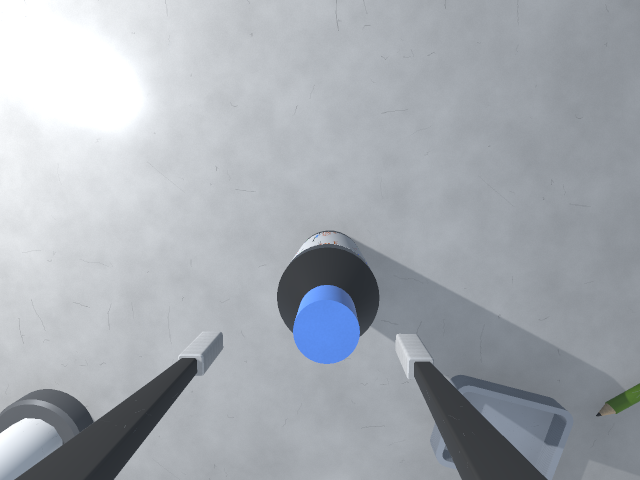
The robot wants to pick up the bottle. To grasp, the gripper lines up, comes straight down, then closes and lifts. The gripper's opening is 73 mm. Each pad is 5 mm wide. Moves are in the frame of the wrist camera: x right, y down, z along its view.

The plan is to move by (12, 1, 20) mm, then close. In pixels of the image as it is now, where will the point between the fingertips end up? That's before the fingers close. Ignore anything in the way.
(334, 331)

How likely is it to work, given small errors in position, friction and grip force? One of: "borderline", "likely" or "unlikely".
borderline

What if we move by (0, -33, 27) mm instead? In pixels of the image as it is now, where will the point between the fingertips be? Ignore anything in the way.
(310, 260)

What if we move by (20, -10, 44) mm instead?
(346, 298)
